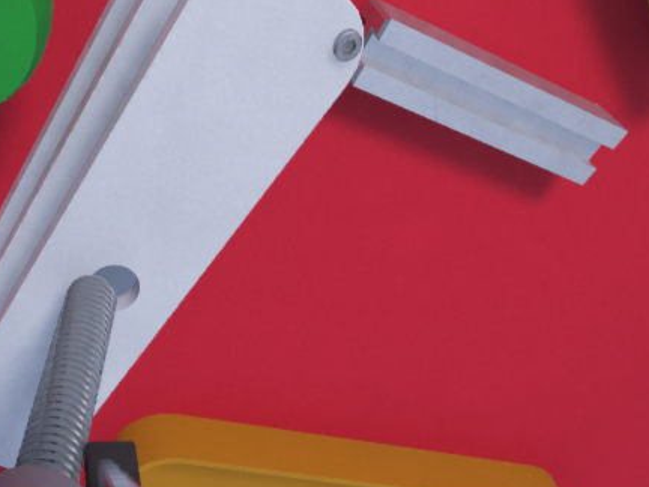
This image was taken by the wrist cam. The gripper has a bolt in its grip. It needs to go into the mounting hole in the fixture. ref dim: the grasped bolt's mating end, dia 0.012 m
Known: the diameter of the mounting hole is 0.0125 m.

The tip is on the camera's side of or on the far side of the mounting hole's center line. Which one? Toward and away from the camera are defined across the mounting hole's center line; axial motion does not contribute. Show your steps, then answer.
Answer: Tip at (91,297), mounting hole at (113,288)
Gap along the axis ≈ 4.0 mm
Pushed straight in, it lands at (90,287)
Its miss has a component of 4.7 px towards the camera
Scale that way ≈ 3.75 px/mm
Offset = 4.7 / 3.75 = 1.3 mm
Answer: Camera's side
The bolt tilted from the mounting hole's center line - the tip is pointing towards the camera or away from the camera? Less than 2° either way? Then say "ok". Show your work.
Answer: Tip at (91,297)
50 mm back along its center line: (57,434)
If it were straight, that would be at (109,451)
The difference has a component of 20.0 px towards the camera
At about 3.86 px/mm, that's 20.0 / 3.86 = 5.2 mm
Its tail end leans asin(5.2 / 50) = 6° that way, so its tip points away from the camera
Answer: Away
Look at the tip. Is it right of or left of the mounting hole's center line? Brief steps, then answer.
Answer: Tip at (91,297), mounting hole at (113,288)
Gap along the axis ≈ 4.0 mm
Pushed straight in, it lands at (90,287)
Its miss has a component of 22.1 px left
Scale that way ≈ 4.3 px/mm
Offset = 22.1 / 4.3 = 5.1 mm
Answer: Left
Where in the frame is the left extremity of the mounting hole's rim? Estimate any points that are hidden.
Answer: (86,292)
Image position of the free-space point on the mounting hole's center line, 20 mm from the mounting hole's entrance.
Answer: (121,342)
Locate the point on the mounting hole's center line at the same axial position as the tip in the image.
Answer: (114,298)
